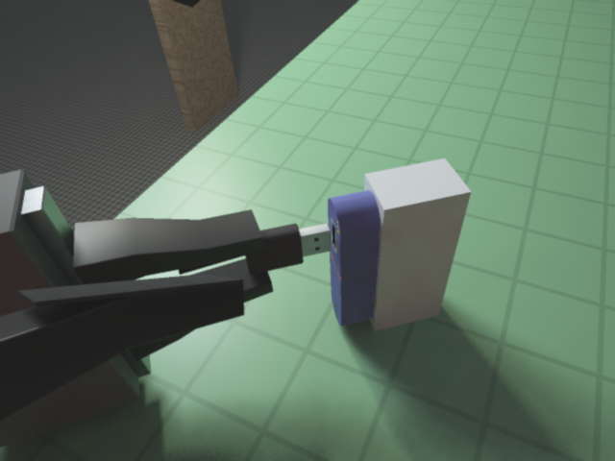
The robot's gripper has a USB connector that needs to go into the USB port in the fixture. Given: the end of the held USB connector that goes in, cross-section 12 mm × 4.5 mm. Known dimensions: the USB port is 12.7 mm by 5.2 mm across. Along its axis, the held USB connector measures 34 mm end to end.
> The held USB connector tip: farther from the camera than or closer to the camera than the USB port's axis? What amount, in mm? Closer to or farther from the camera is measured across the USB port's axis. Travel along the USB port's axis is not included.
Hard to tell from this view: probably between 6 mm closer and 4 mm farther. I'd look again from closer, or from another side.

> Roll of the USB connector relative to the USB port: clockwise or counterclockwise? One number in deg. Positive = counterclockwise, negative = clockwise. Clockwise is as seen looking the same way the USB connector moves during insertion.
0

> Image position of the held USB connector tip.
(329, 237)

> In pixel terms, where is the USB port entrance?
(333, 236)

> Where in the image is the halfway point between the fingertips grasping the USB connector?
(263, 251)

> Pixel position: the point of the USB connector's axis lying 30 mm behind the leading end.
(255, 253)

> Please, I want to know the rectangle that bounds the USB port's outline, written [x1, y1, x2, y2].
[331, 220, 336, 251]

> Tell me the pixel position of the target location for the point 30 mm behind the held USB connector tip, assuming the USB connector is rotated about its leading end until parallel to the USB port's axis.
(255, 253)

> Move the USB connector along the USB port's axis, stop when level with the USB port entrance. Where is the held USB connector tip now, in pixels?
(334, 236)

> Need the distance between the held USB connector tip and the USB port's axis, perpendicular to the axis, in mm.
0 mm
